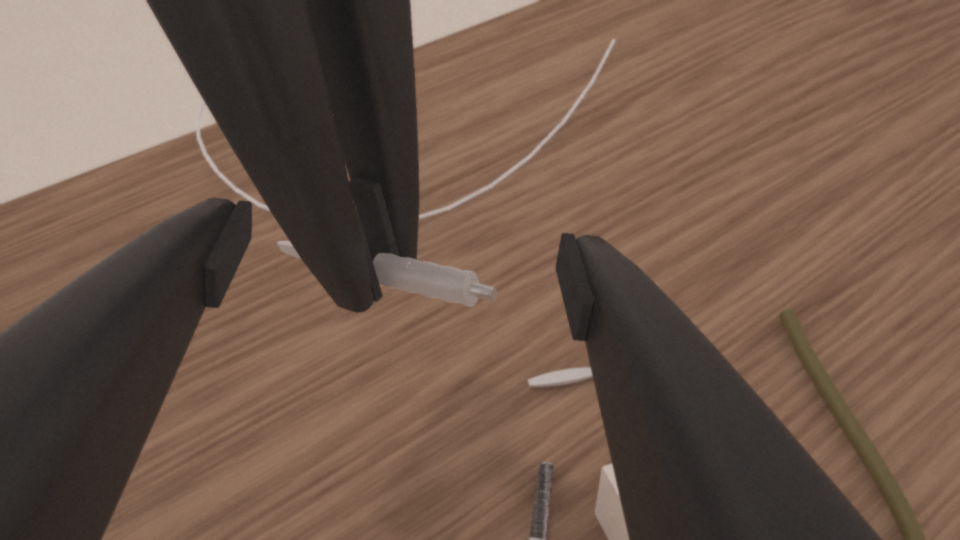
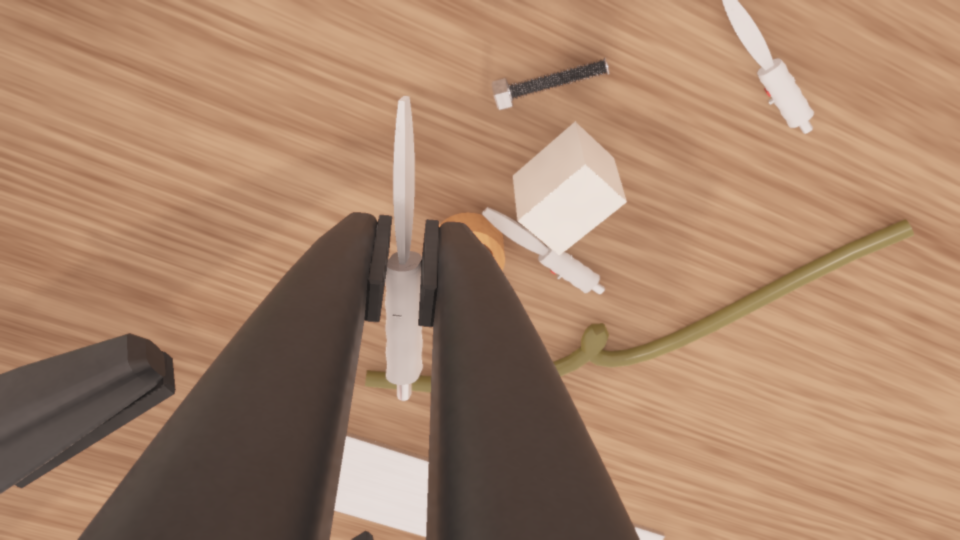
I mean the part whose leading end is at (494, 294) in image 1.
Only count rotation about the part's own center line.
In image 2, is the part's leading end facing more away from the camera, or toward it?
away
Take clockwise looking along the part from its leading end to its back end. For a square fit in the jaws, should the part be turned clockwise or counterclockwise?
clockwise
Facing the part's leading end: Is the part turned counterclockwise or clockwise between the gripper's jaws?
counterclockwise
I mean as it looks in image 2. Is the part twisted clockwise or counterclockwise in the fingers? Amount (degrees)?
clockwise, 14 deg
